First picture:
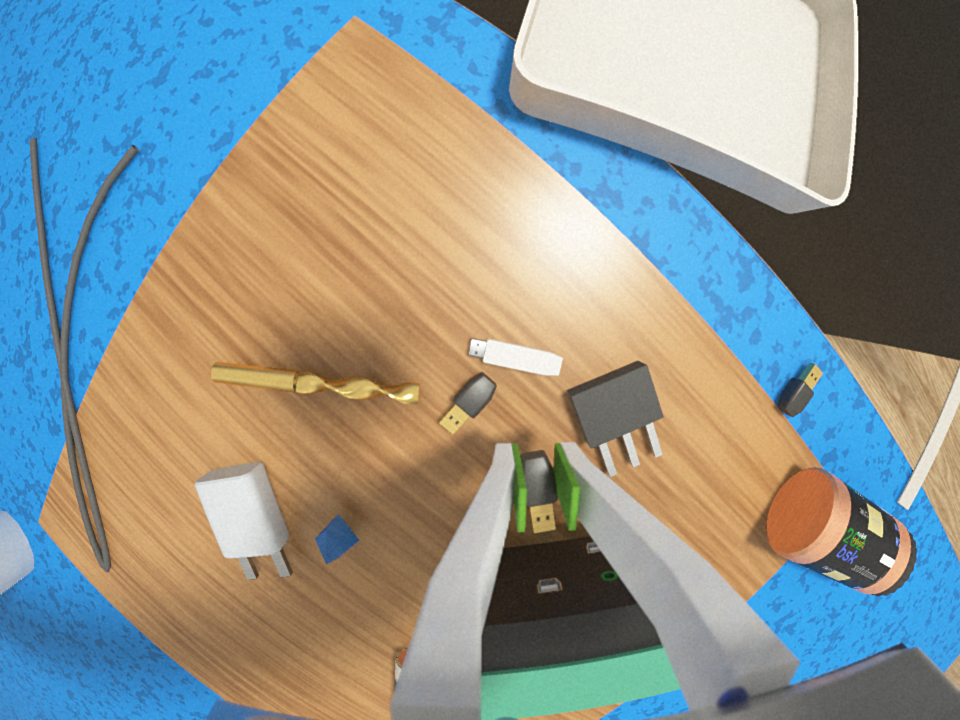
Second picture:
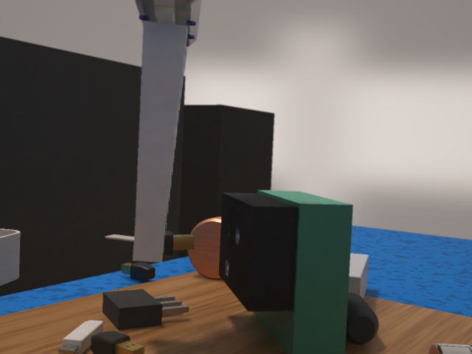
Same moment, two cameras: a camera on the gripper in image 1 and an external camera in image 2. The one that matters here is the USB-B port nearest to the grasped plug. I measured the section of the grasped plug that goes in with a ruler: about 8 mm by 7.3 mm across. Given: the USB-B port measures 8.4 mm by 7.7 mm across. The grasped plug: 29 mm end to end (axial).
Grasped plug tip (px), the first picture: [543, 527]
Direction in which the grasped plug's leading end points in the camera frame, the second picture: [0.96, 0.00, 0.26]
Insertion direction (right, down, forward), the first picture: [0.12, 0.98, 0.15]
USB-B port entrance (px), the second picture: [237, 236]
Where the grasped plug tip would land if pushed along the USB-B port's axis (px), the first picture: [548, 580]
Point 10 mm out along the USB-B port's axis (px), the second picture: [220, 236]
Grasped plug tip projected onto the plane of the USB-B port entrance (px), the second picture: [237, 242]
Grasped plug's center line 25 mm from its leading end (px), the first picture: [534, 466]
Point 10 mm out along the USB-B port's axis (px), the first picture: [547, 564]

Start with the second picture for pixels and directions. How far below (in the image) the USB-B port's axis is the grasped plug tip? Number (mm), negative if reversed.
3.1

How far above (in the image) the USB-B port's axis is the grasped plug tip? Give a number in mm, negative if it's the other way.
-3.1
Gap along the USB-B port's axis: 25.0 mm
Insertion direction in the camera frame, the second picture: [0.98, 0.03, 0.22]
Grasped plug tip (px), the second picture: [193, 242]
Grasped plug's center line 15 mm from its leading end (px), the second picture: [166, 242]
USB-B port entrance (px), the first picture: [549, 585]

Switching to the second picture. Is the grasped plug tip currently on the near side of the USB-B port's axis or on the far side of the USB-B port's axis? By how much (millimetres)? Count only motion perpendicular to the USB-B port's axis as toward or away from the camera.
Far side, 0.5 mm
